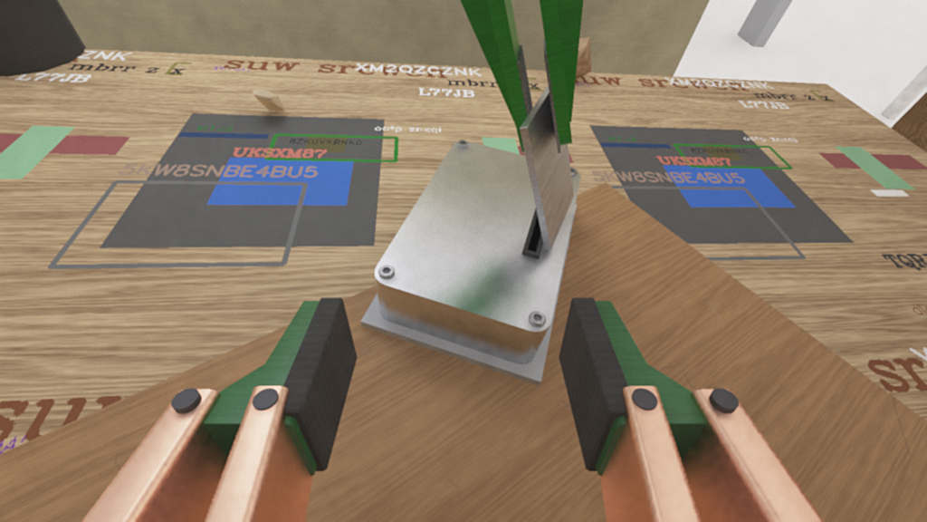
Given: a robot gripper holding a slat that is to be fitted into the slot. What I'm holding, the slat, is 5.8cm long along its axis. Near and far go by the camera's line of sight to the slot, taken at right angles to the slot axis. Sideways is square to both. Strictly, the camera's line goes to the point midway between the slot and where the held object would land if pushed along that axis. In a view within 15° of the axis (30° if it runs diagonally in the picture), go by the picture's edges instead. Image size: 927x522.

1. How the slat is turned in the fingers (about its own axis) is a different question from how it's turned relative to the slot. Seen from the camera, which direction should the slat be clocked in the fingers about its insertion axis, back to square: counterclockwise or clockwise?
counterclockwise
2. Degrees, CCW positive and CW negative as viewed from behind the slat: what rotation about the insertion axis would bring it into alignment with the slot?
7°
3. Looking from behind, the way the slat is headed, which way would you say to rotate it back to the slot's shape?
Counterclockwise.
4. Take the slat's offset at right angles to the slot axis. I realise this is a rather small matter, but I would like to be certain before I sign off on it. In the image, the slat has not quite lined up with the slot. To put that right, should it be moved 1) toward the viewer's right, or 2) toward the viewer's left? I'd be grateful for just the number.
2
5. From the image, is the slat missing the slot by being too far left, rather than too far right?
No
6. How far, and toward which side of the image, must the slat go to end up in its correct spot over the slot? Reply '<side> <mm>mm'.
left 9mm
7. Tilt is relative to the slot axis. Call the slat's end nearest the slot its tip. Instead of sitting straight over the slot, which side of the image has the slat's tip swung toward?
Right
